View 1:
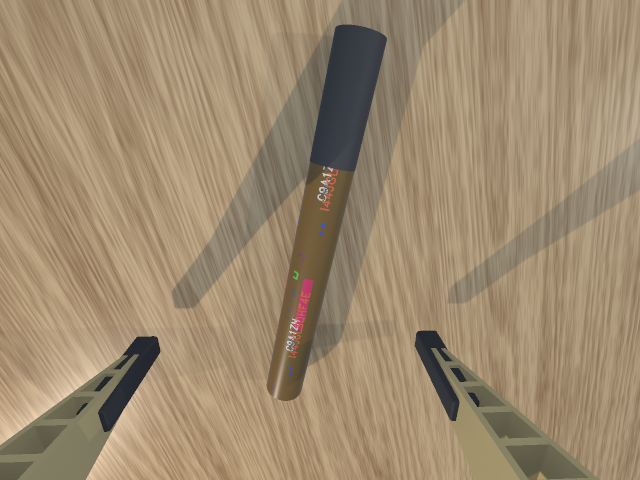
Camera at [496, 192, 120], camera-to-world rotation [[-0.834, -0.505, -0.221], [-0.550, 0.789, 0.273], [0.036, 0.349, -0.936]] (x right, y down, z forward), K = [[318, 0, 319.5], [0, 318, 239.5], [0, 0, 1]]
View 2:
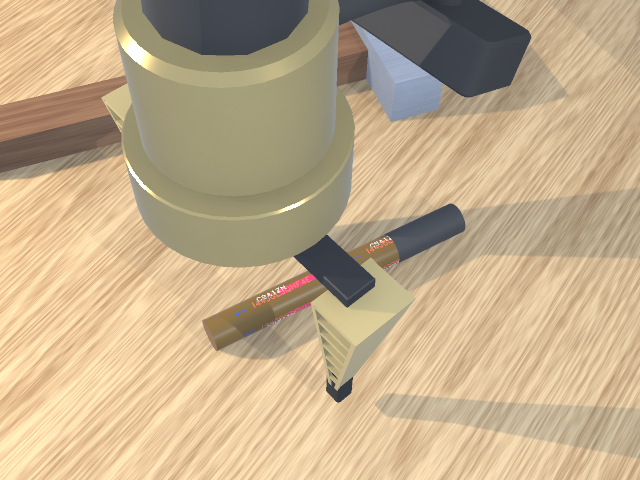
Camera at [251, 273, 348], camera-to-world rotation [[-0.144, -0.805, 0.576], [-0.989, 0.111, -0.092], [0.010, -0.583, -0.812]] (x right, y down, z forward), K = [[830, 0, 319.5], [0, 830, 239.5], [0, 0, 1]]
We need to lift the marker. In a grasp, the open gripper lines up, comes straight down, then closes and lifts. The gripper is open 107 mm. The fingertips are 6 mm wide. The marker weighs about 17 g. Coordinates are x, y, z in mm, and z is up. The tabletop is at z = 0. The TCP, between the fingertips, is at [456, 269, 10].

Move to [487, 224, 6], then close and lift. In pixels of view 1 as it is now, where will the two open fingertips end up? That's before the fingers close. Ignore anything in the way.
[137, 212] and [426, 210]

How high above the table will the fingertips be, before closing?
6 mm

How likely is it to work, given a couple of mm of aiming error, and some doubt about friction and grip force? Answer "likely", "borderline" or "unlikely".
likely
